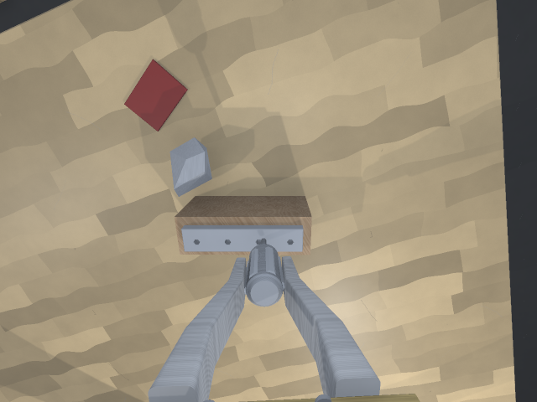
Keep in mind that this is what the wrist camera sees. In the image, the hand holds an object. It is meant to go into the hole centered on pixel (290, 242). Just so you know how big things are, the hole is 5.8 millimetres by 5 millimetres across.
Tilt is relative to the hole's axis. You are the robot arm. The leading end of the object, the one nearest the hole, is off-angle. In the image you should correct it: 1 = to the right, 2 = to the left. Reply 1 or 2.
1
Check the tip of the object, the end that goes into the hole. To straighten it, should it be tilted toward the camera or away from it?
Toward the camera
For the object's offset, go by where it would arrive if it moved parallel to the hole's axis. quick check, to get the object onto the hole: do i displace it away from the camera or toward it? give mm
away from the camera, 3.1 mm
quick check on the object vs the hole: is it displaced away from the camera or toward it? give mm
toward the camera, 3.1 mm
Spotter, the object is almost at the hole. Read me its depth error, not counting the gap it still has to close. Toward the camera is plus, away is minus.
+3.1 mm
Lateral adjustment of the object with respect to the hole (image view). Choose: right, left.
Right
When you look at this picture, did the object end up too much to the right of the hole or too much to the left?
left
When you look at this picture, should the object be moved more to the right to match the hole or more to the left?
right
